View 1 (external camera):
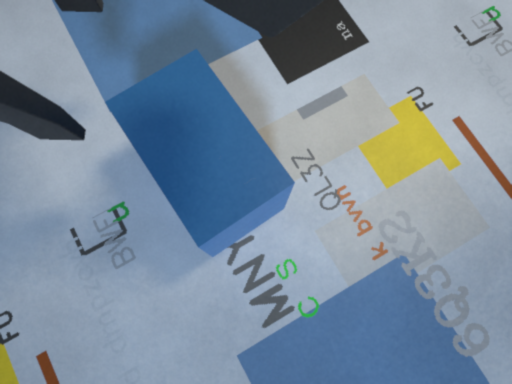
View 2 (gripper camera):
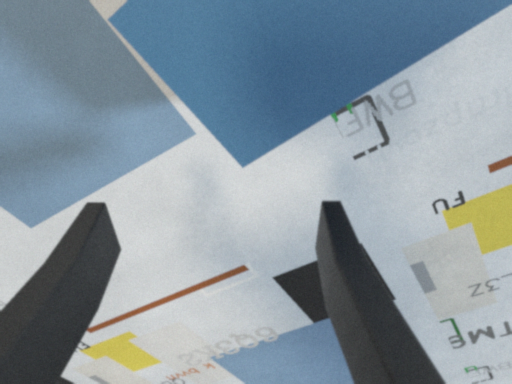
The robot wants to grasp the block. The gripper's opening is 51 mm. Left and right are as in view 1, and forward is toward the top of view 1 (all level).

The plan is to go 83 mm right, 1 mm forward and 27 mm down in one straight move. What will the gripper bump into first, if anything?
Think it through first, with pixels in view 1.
Path of the gripper's tip: (73, 67) to (279, 98)
Height above the table: 70 mm to 44 mm
After 51 mm, a finger hits the block at (178, 142).
Answer: The block
